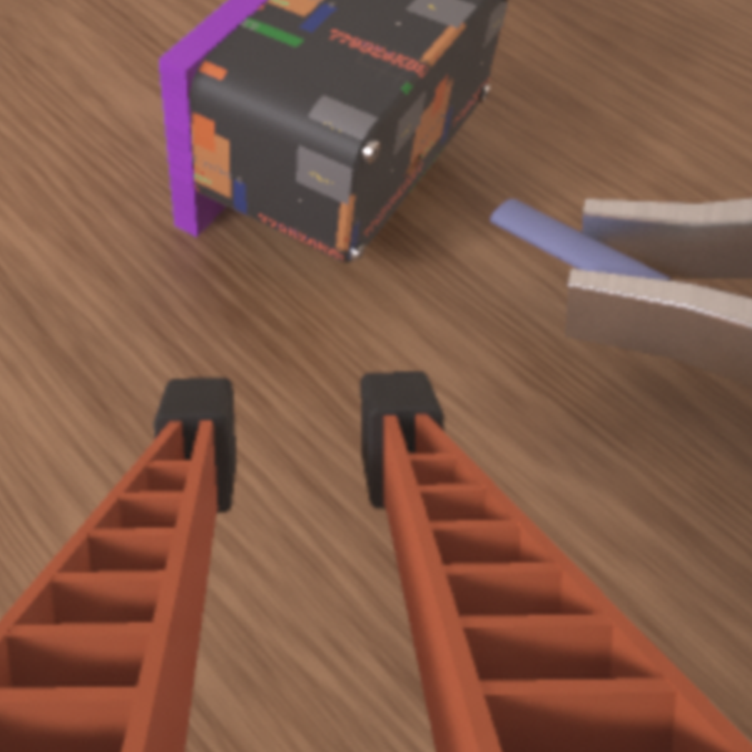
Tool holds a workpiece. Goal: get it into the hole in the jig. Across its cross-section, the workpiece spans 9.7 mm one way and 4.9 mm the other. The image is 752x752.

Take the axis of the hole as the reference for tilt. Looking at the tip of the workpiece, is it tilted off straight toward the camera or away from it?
Away
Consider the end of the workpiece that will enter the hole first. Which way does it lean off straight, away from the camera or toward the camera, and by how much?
Away from the camera, 19°
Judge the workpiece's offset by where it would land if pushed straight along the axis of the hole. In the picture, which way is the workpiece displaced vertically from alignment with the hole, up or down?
Down
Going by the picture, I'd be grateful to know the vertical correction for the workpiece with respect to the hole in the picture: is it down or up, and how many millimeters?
Up, 1.4 mm
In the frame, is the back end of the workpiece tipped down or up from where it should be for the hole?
down
